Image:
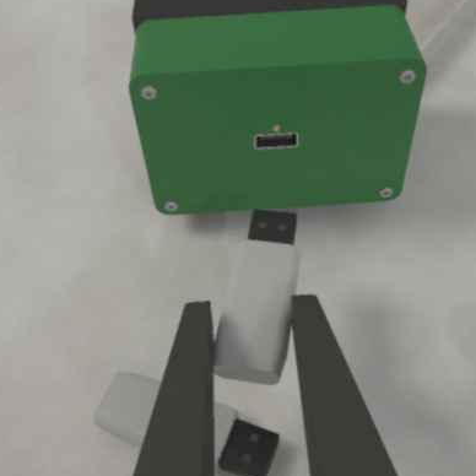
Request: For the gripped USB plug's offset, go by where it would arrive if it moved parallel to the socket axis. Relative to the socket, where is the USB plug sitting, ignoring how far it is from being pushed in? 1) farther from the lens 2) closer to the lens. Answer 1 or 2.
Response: 1
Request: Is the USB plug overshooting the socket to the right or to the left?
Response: left
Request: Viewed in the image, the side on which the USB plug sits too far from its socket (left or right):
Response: Left
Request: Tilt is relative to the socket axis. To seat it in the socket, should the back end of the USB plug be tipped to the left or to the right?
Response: right
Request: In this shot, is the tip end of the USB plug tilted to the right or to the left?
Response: It's tilted to the right.
